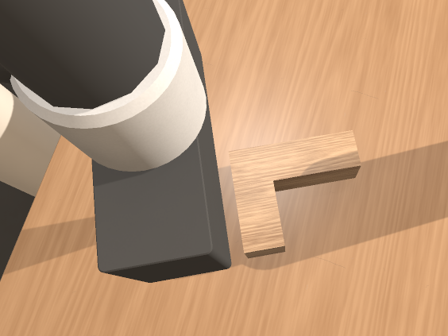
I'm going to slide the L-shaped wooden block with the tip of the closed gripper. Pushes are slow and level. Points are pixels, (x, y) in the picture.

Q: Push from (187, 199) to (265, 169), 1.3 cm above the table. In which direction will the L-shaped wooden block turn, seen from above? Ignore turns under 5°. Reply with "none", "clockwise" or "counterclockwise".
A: clockwise
